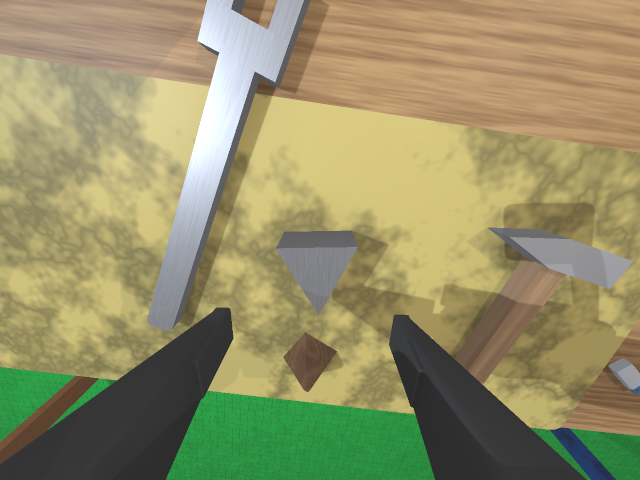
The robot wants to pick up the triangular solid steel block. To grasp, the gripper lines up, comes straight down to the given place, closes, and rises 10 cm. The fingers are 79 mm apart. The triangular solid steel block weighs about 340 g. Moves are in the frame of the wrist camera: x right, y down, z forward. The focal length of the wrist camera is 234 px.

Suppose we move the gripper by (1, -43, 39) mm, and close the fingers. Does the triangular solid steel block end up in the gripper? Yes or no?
Yes

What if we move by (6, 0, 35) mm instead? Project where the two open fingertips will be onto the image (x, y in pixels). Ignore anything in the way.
(261, 304) and (383, 309)

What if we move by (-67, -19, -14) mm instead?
(65, 292) and (246, 299)

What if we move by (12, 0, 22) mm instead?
(266, 310) and (399, 315)
